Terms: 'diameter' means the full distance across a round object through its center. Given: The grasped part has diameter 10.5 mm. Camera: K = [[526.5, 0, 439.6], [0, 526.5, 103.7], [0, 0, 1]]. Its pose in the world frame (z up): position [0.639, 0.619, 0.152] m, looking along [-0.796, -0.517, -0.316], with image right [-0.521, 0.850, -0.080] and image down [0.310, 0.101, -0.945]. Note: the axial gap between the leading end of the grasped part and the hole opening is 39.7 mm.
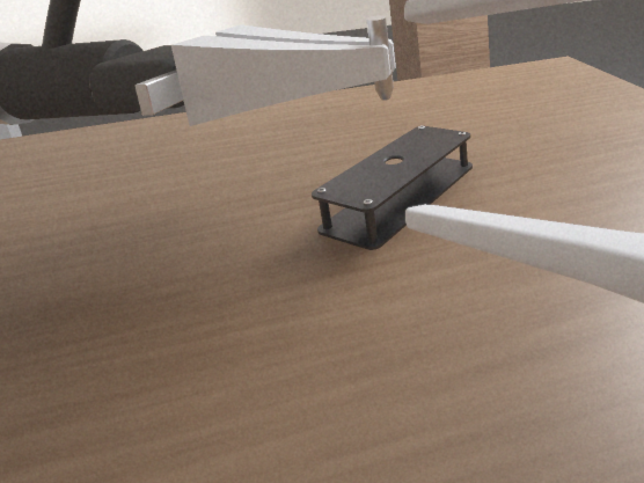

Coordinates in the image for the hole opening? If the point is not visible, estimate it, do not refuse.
(393, 159)
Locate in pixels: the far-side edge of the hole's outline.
(393, 156)
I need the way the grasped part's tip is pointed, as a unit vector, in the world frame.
[-0.06, -0.05, -1.00]
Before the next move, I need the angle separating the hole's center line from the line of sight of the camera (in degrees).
66°
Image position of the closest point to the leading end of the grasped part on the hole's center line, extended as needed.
(386, 96)
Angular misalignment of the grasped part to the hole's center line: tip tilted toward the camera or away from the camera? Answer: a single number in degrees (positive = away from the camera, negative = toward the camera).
4
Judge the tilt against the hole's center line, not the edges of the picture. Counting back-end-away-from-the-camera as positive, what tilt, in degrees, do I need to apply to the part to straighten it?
4 degrees
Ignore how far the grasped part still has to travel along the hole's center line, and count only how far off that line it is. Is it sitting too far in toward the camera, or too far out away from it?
Too far in toward the camera
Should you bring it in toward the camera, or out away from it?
Out away from it
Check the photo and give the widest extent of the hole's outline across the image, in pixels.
18 px
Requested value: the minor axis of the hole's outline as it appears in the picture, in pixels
7 px
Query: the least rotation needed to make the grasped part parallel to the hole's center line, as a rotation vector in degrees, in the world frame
[3, -3, 0]
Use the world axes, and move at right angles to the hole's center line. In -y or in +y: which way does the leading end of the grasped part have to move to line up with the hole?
-y
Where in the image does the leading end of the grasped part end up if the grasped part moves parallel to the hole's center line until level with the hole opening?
(393, 162)
